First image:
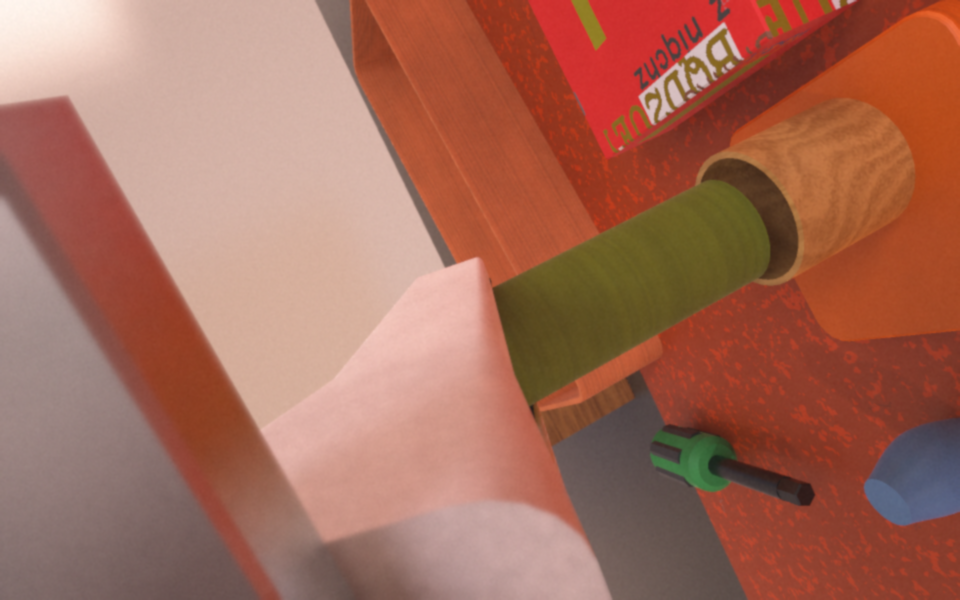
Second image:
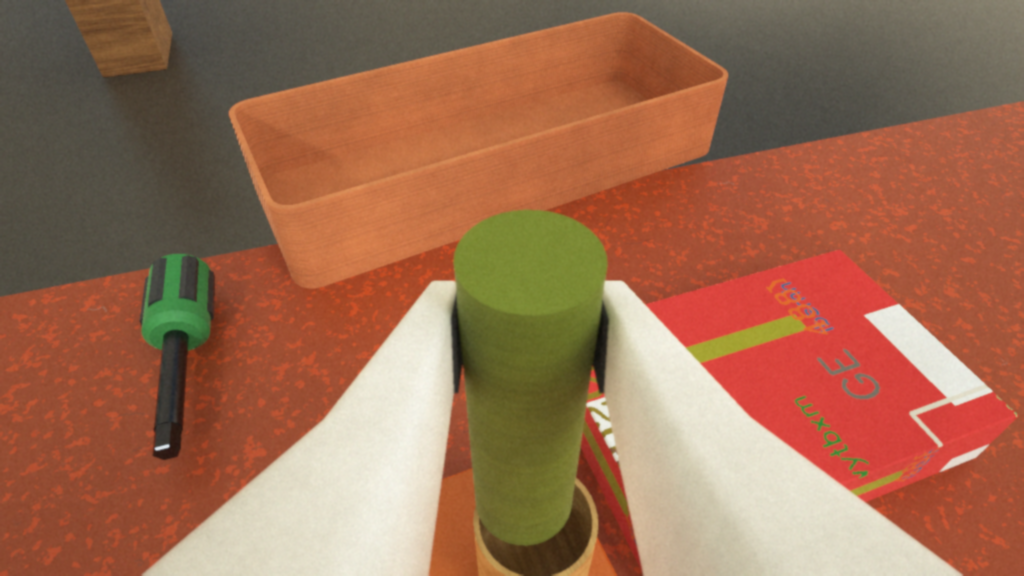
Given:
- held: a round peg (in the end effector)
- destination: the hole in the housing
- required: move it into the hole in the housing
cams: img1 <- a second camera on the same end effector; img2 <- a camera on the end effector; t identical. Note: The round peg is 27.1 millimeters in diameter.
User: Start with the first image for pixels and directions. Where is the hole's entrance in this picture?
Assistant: (744, 220)
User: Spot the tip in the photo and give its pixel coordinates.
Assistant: (727, 231)
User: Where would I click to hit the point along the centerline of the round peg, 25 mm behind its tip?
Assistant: (644, 275)
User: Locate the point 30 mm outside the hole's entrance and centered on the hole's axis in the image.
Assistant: (641, 274)
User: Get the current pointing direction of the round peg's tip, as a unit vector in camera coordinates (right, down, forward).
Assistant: [0.87, -0.44, 0.24]
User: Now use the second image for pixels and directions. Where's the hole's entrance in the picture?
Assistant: (535, 518)
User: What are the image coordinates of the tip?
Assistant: (523, 497)
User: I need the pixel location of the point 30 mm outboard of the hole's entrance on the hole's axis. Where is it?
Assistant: (539, 464)
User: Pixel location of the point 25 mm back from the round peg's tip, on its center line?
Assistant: (524, 451)
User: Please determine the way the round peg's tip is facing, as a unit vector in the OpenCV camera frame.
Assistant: [0.00, 0.70, 0.72]
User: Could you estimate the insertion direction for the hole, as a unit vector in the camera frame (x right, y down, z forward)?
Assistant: [0.00, 0.70, 0.72]
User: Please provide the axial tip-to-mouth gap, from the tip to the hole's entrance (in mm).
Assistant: 1.0
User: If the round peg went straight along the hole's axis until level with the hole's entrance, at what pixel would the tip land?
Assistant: (523, 498)
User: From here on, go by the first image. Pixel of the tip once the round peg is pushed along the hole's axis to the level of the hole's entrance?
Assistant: (730, 229)
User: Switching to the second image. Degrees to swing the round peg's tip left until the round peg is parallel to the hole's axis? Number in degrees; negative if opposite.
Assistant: 0
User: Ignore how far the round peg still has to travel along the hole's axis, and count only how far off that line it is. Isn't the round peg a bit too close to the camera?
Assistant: No
